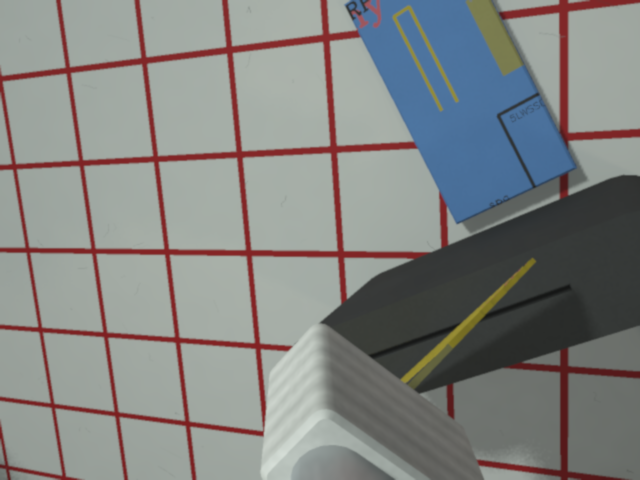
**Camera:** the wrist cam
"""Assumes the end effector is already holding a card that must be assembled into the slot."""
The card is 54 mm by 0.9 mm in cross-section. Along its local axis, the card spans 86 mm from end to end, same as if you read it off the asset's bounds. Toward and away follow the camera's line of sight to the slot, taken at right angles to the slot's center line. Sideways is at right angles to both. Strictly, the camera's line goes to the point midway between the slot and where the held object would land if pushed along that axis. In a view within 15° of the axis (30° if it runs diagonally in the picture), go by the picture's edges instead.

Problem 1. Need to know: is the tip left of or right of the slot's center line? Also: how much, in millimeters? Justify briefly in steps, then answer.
Tip at (442, 343), slot at (445, 331)
Gap along the axis ≈ 8.4 mm
Pushed straight in, it lands at (450, 329)
Its miss has a component of 3.3 px right
Scale that way ≈ 4.8 px/mm
Offset = 3.3 / 4.8 = 0.7 mm
Answer: 0.7 mm right
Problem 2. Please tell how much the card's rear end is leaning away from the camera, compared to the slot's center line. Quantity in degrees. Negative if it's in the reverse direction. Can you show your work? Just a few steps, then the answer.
Tip at (442, 343)
10 mm back along its center line: (421, 364)
If it were straight, that would be at (432, 361)
The difference has a component of 9.0 px away from the camera
At about 4.79 px/mm, that's 9.0 / 4.79 = 1.9 mm
Its rear end leans asin(1.9 / 10) = 11° that way, so its tip points towards the camera
Answer: 11
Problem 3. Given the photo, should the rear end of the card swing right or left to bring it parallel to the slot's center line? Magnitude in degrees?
9° right
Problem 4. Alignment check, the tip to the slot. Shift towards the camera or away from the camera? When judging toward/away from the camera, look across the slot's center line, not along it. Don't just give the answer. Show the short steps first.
Tip at (442, 343), slot at (445, 331)
Gap along the axis ≈ 8.4 mm
Pushed straight in, it lands at (450, 329)
Its miss has a component of 4.1 px towards the camera
Scale that way ≈ 4.32 px/mm
Offset = 4.1 / 4.32 = 0.9 mm
Answer: away
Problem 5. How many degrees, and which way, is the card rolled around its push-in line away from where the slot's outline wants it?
23° counterclockwise.
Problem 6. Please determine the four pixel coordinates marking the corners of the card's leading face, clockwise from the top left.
(373, 404), (527, 262), (531, 265), (375, 407)
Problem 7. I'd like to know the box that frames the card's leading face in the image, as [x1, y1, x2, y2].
[373, 262, 531, 407]
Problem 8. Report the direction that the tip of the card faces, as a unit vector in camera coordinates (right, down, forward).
[0.56, -0.28, 0.78]
